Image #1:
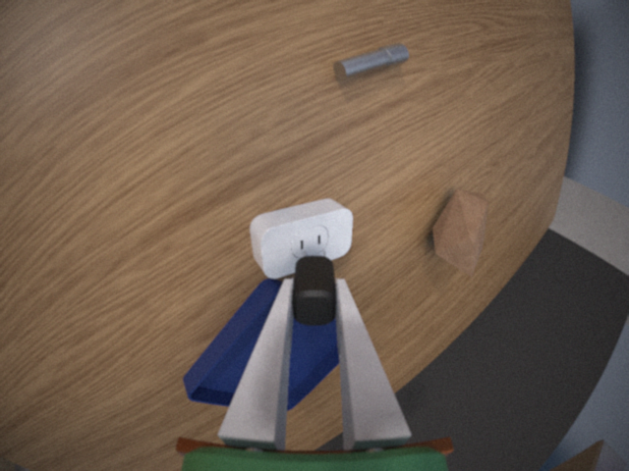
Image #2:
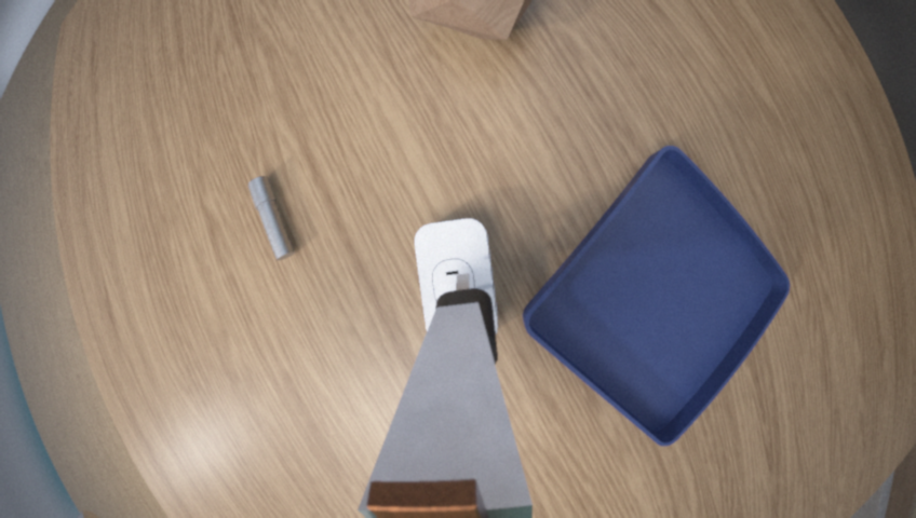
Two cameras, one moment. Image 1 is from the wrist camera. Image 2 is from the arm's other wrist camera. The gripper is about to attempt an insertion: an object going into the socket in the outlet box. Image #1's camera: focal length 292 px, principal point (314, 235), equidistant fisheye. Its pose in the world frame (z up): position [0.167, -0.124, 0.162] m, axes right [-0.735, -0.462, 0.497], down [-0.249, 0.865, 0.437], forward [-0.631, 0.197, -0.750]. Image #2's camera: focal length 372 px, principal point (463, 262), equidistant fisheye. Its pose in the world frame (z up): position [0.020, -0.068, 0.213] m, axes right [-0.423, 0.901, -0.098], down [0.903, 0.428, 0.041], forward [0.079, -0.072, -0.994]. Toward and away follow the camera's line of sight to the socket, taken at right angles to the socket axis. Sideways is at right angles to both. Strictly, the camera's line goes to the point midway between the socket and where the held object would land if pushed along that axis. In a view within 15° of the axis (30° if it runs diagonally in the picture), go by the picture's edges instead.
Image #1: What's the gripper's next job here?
Swing the object's back end 24 deg up in the image and 18 deg away from the camera, pivoting on its leading end. Move the object 4 mm up in the image and 5 mm towards the camera. Then guide it straight in.
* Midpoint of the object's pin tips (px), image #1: (314, 254)
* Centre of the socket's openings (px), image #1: (310, 242)
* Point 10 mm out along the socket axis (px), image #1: (318, 249)
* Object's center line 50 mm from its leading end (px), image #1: (314, 310)
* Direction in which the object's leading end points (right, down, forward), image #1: [0.00, -0.52, 0.85]
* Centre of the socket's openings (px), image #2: (453, 285)
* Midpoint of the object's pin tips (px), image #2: (464, 285)
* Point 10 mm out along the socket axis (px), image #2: (451, 287)
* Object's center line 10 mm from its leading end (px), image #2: (464, 296)
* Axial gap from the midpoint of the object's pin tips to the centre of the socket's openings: 5 mm
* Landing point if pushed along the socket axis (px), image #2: (465, 283)
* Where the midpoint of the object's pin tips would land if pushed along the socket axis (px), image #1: (310, 250)
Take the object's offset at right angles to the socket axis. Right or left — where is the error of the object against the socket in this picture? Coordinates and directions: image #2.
Right
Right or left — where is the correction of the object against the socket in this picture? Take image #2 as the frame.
Left
